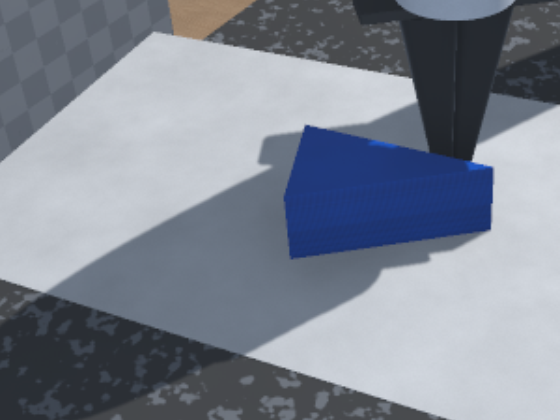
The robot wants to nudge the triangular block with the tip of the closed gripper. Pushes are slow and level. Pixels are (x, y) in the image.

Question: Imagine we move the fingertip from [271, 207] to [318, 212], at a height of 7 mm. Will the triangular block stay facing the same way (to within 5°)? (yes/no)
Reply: yes
